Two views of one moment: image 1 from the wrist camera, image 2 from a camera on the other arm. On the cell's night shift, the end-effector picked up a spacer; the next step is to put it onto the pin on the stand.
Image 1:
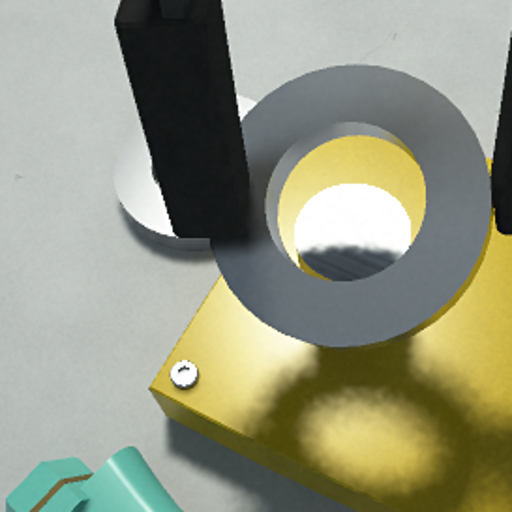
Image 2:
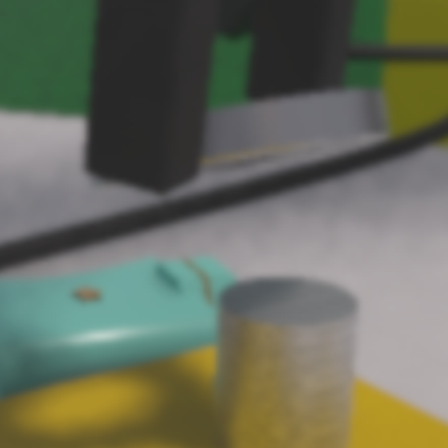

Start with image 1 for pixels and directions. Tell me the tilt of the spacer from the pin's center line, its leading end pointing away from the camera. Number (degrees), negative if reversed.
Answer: +19

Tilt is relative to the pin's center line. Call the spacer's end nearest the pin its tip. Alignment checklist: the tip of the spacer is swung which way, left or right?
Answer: right

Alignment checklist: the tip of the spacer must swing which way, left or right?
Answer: left

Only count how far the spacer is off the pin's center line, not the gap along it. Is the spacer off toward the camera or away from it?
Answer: toward

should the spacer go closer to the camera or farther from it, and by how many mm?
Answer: farther from the camera, 8.2 mm

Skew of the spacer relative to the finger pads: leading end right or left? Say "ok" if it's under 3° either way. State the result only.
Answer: Right
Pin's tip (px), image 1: [352, 231]
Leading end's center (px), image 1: [353, 210]
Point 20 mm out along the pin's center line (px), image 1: [350, 165]
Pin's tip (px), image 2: [288, 300]
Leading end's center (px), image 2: [240, 163]
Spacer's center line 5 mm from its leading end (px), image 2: [234, 128]
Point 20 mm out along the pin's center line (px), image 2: [294, 168]
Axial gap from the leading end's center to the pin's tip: 19.5 mm
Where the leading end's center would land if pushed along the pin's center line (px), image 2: [236, 291]
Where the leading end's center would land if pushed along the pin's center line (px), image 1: [355, 271]
